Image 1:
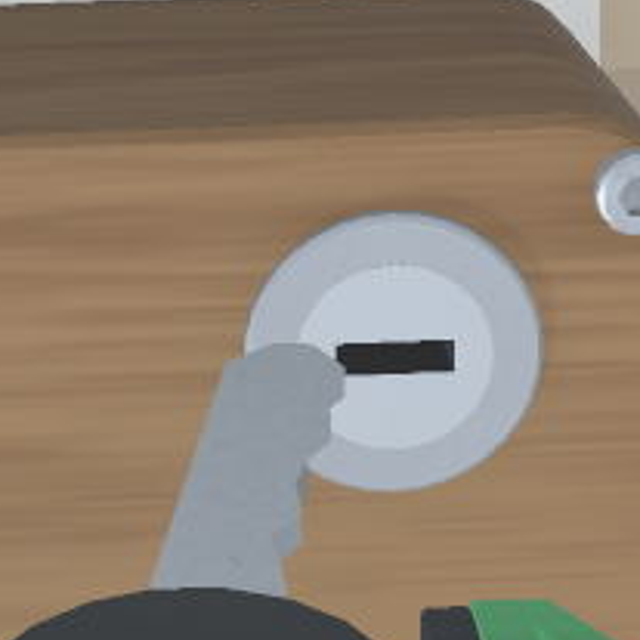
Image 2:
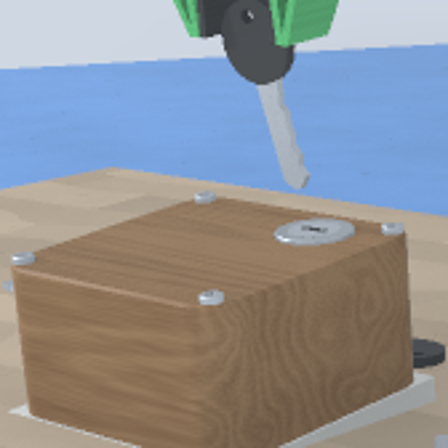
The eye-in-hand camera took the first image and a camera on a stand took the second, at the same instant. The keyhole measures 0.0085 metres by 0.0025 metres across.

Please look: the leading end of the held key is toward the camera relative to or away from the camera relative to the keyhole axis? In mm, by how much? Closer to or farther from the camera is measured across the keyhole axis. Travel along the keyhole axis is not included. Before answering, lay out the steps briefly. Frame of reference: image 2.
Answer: Image 2: tip at (300, 187), keyhole at (314, 229)
Image 1: tip at (294, 357), keyhole at (394, 357)
Let g be the gap along the axis, d the offset away from image 2's camera, and s the offset to the right in image 2
s ≈ -2.8 mm
In image 2 it looks 11.3 mm out along the axis: 0.96 g + 0.27 d = 11.3
In image 1 it looks -1.9 mm out along the axis: 0.41 g - 0.81 d - 0.42 s = -1.9
Solving: g = 9.4 mm, d = 8.5 mm
Final answer: away, 8.5 mm
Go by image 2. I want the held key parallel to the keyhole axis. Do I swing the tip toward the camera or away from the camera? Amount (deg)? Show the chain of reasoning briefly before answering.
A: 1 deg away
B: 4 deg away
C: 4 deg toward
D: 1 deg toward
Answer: If it were straight, the held key would be seen about 76° from end-on
It's seen about 80° from end-on
Its rear end leans 80 - 76 = 4° away from the camera, so its tip points toward the camera
Final answer: B
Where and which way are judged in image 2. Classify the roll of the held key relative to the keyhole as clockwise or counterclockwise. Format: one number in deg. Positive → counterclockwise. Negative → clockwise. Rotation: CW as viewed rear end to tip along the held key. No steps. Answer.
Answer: 0
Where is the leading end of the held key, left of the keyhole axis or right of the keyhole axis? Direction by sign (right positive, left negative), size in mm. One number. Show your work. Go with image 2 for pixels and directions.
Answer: Tip at (300, 187), keyhole at (314, 229)
Gap along the axis ≈ 9.4 mm
Pushed straight in, it lands at (303, 221)
Its miss has a component of 10.5 px left
Scale that way ≈ 3.76 px/mm
Offset = 10.5 / 3.76 = 2.8 mm
Final answer: -2.8
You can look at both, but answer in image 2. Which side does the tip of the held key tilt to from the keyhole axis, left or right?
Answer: right
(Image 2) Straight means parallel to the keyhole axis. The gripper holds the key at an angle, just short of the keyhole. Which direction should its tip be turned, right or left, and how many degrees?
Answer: Left, 12 degrees
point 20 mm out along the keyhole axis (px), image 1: (433, 484)
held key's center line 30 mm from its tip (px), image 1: (220, 622)
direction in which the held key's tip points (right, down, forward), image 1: [0.19, -0.35, 0.92]
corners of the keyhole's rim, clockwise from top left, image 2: (299, 228), (305, 226), (329, 230), (323, 232)
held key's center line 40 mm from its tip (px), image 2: (258, 42)
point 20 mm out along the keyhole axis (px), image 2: (309, 155)
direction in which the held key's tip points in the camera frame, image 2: [0.28, 0.92, 0.27]
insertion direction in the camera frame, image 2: [0.07, 0.93, 0.36]
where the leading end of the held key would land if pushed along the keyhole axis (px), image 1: (284, 305)
